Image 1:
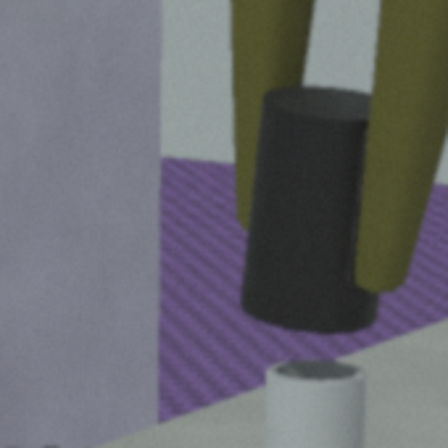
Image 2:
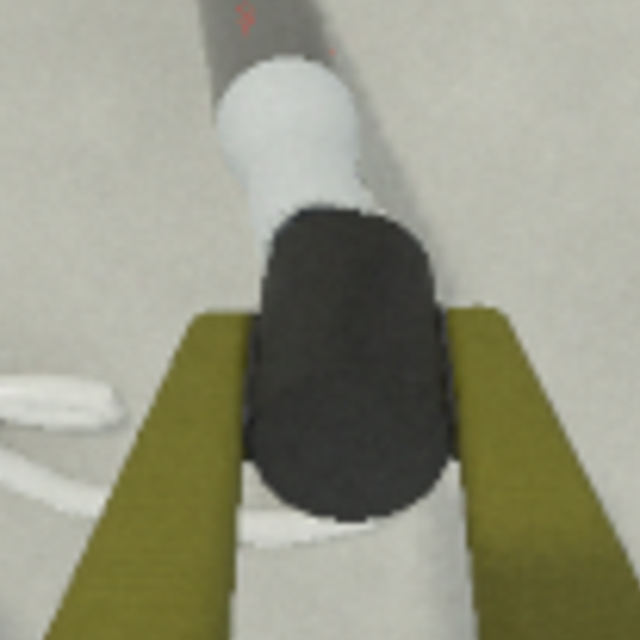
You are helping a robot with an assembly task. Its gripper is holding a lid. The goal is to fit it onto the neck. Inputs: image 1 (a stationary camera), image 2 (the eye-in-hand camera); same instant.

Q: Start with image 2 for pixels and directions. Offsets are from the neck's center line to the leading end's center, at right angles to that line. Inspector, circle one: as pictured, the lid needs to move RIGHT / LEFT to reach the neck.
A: Left

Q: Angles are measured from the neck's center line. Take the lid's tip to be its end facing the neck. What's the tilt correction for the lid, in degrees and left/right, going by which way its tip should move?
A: 8° left

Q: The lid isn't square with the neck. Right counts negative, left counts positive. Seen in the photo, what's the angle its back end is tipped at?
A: 8°
